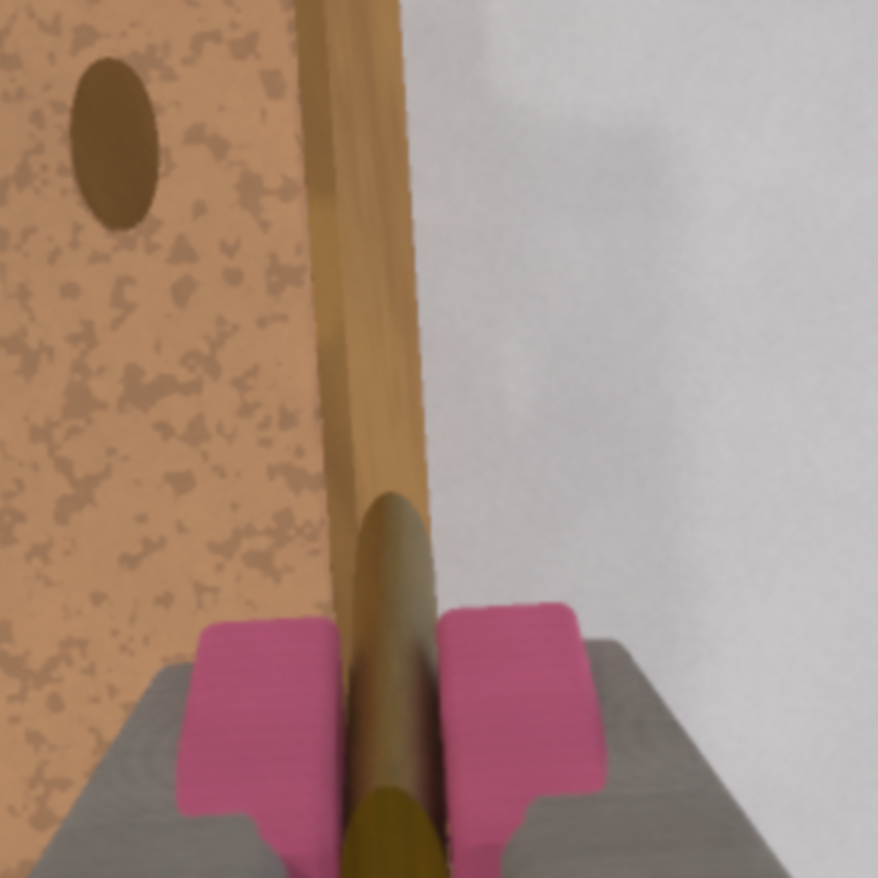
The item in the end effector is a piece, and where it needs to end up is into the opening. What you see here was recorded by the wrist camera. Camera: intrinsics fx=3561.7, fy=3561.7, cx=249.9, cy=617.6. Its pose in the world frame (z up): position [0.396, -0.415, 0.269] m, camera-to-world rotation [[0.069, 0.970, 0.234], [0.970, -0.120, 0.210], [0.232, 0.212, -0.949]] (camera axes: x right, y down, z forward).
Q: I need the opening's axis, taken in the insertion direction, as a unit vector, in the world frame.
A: [0.00, 0.27, -0.96]
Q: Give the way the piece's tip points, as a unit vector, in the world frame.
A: [0.00, 0.27, -0.96]
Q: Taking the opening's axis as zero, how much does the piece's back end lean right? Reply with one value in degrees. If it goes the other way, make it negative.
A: 0
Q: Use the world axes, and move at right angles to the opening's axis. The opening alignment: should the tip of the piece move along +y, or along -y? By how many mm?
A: -y, 15 mm
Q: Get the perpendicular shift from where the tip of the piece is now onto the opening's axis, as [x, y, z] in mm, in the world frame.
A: [-19.9, -15.3, -4.2]
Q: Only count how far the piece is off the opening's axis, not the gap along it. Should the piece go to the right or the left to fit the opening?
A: It should go to the left.
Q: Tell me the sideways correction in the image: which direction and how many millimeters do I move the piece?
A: Left, 17 mm
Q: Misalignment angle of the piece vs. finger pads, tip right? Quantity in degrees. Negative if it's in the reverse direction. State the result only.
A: 0
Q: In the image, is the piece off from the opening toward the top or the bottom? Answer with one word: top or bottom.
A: bottom
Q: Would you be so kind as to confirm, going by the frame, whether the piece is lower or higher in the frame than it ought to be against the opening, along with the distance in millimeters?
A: Lower, 19 mm
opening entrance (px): [113, 145]
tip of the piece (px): [395, 579]
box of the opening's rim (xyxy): [68, 58, 159, 232]
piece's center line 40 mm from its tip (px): [394, 798]
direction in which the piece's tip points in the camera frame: [0.04, -0.24, 0.97]
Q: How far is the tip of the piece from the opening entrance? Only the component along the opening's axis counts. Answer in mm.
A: Hard to tell from nearly end-on: about 27 to 50 mm. A side view would settle it.
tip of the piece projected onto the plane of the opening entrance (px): [393, 449]
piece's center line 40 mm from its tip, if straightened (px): [398, 798]
